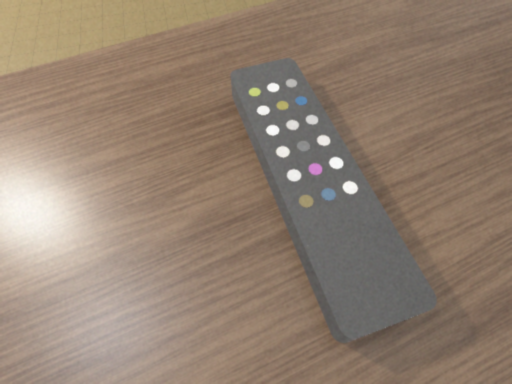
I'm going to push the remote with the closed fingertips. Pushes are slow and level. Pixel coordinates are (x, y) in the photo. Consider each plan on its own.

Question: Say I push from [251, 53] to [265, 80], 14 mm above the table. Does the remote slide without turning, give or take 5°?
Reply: Yes

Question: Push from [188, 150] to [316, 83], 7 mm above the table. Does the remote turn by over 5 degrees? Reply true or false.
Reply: true

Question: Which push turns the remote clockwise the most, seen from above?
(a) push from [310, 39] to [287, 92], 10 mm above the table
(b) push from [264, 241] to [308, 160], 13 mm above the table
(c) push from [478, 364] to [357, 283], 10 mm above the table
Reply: (c)

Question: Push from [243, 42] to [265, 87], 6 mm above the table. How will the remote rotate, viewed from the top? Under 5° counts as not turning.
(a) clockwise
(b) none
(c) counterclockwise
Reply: b

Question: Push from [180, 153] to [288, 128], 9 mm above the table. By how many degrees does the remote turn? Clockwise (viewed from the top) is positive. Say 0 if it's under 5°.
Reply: 20

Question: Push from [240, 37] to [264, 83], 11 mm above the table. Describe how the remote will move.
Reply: It slides along with almost no turn.
